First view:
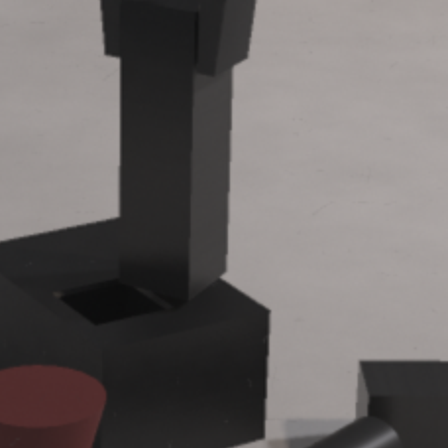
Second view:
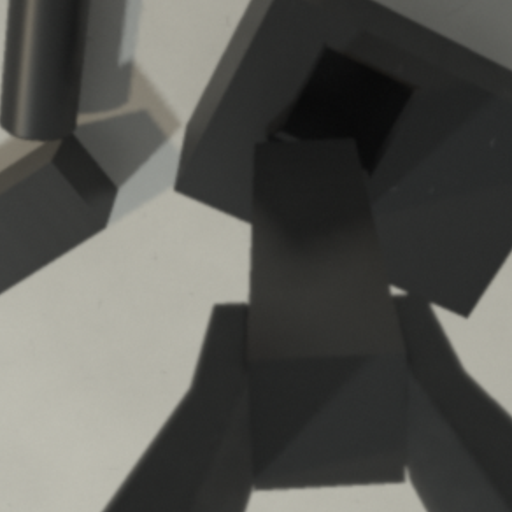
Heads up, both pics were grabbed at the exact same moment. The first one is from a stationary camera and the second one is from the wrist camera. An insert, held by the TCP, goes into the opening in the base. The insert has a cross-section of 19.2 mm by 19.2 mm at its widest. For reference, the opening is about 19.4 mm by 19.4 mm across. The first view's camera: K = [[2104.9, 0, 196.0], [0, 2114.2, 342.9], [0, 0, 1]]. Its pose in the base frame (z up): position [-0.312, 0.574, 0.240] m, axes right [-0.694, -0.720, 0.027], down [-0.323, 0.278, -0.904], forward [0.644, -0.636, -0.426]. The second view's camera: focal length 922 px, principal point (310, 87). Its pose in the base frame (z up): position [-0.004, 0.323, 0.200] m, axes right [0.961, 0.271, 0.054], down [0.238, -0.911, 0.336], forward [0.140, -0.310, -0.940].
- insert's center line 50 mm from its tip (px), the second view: (319, 329)
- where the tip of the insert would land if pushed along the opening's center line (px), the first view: (172, 287)
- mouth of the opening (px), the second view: (348, 112)

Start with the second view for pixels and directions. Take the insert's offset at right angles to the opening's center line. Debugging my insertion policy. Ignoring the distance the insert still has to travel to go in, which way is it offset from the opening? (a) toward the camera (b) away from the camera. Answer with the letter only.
b

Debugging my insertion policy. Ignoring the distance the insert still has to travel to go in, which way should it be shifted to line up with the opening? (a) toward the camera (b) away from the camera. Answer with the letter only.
a

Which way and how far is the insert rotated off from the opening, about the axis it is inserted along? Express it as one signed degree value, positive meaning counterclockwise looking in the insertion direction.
+29°
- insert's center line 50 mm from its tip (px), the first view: (176, 80)
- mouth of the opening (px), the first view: (112, 300)
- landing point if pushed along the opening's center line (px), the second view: (305, 180)

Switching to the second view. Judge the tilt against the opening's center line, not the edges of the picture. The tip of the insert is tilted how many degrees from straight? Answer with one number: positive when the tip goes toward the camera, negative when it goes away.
-2°

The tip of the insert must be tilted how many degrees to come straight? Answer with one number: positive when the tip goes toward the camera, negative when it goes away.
+2°
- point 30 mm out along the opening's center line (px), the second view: (365, 178)

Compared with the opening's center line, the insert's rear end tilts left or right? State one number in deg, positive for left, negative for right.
0
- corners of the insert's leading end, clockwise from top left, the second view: (254, 142), (354, 138), (355, 228), (258, 233)
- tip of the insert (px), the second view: (305, 186)
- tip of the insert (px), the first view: (173, 277)
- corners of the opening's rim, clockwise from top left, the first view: (56, 293), (126, 278), (168, 306), (96, 323)
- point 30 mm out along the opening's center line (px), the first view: (113, 182)
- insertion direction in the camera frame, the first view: [-0.03, 0.90, 0.43]
